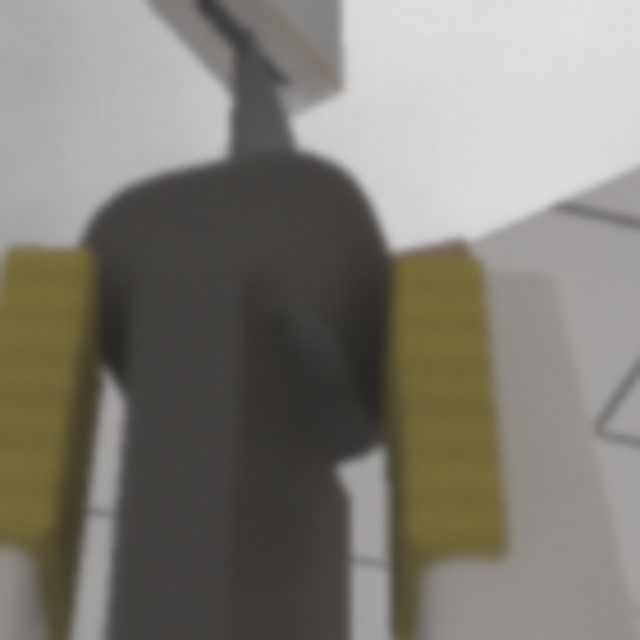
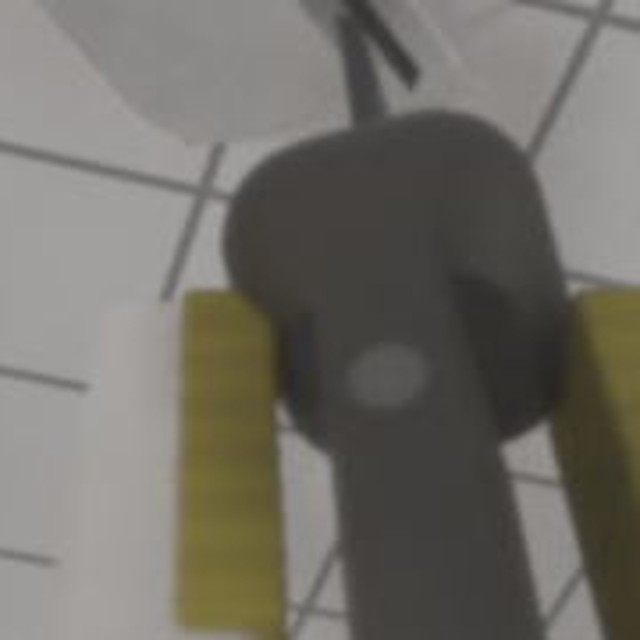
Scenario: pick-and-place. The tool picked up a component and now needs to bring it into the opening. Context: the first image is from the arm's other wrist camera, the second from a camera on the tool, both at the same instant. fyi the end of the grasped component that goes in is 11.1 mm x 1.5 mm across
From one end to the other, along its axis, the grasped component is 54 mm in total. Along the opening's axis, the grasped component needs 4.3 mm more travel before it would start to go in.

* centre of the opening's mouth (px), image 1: (239, 40)
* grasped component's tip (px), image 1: (264, 83)
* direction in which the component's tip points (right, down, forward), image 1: [0.02, -0.69, 0.72]
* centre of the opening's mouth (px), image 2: (383, 38)
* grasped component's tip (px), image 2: (364, 65)
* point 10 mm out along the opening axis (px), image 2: (397, 112)
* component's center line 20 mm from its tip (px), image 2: (395, 247)
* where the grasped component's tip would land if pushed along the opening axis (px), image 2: (359, 35)
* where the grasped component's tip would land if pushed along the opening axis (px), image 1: (265, 45)
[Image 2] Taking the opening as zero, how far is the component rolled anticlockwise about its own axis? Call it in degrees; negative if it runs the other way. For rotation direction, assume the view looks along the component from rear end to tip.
-17
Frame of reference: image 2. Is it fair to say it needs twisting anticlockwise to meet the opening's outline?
Yes
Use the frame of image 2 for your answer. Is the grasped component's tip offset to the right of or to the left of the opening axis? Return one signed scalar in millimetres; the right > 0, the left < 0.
-1.8
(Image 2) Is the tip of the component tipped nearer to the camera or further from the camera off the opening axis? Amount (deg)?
2° nearer
